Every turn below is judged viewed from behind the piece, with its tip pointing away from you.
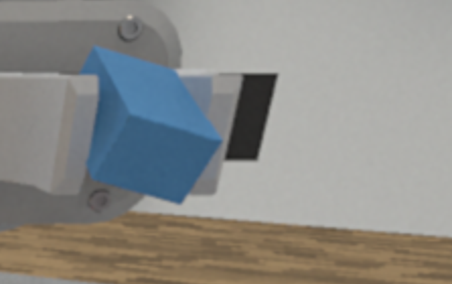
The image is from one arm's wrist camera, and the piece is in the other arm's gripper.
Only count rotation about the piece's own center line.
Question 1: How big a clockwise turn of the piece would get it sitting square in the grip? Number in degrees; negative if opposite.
15.9
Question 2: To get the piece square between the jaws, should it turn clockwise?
yes
